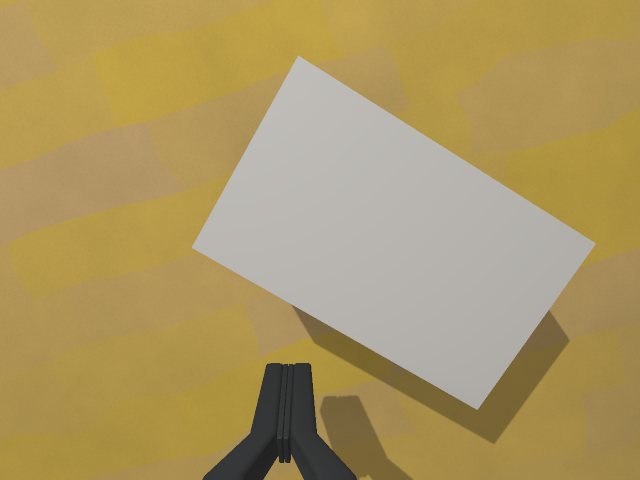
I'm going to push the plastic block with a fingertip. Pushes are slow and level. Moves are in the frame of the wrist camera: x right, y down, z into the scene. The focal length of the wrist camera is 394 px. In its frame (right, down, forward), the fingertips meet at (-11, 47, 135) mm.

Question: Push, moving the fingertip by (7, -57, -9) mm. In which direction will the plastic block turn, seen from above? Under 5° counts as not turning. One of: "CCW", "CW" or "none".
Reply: CW

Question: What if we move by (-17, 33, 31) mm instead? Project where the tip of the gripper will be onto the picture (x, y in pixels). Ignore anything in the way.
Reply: (254, 429)

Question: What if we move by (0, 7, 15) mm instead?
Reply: (292, 381)

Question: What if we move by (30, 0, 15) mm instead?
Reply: (370, 362)

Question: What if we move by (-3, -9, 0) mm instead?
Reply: (281, 351)

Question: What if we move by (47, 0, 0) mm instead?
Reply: (427, 375)

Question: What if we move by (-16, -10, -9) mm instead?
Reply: (235, 355)
